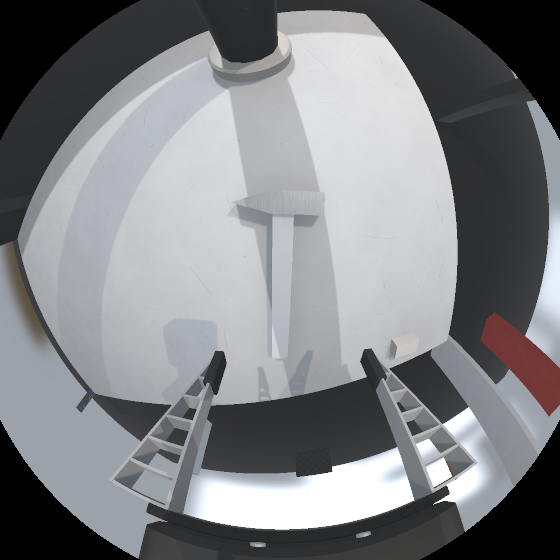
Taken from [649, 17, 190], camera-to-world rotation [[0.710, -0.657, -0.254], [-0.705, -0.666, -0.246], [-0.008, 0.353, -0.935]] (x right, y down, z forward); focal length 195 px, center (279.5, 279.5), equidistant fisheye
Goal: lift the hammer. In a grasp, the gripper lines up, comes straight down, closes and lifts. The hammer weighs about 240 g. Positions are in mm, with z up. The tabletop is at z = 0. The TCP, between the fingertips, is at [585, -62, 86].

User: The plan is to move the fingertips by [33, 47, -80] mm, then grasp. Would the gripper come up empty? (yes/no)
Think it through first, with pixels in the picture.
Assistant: Open fingertips: [229, 256] and [333, 256]
Their height above the table: 6 mm
Way in: clear.
The fingers overlap it by 9 mm from their tips.
Width at the pads: 18 mm
Once gripped, the pads press on it head-on.
Weight: about 240 g
Center of mass: [285, 214], 40 mm horizontally from the middle of where it's gripped
The pads can hold that.
Answer: no

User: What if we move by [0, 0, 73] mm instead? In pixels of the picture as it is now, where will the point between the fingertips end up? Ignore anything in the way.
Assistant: [302, 457]

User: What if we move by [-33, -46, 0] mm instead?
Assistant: [301, 401]
